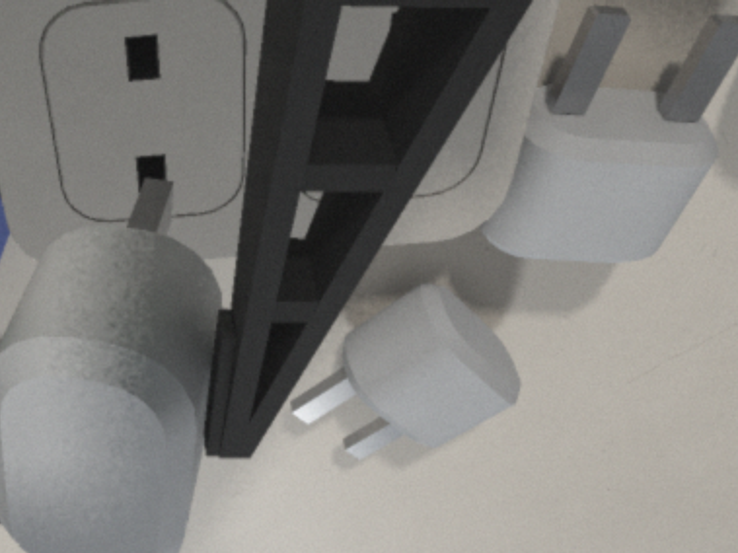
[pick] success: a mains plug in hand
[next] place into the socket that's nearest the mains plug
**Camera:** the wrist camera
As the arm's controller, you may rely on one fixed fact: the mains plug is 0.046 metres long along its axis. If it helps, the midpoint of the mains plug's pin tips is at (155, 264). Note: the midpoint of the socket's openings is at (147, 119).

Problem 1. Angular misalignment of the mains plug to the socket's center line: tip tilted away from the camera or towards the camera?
away
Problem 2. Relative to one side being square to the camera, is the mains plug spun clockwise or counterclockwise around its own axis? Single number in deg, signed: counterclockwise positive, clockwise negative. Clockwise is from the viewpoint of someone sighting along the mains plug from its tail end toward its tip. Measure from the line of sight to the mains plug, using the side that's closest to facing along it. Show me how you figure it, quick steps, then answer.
Across its tip, its midline runs from (141, 263) to (168, 266)
Square to the camera, that would run from (142, 260) to (167, 269)
So it's rolled about 12° counterclockwise
=> 12
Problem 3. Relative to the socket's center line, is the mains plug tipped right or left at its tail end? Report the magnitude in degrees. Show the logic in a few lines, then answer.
Tip at (155, 264)
30 mm back along its center line: (111, 396)
If it were straight, that would be at (162, 416)
The difference has a component of 49.3 px left
At about 7.86 px/mm, that's 49.3 / 7.86 = 6.3 mm
Its tail end leans asin(6.3 / 30) = 12° that way, so its tip points right
=> 12° left
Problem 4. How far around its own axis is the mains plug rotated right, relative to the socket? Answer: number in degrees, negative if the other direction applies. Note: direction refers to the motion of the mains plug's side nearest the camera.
6
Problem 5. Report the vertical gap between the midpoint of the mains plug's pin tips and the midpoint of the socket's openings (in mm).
37.8
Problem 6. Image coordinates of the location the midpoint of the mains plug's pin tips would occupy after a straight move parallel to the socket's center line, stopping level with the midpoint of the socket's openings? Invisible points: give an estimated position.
(147, 124)
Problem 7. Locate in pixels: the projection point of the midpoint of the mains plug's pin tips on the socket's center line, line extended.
(154, 259)
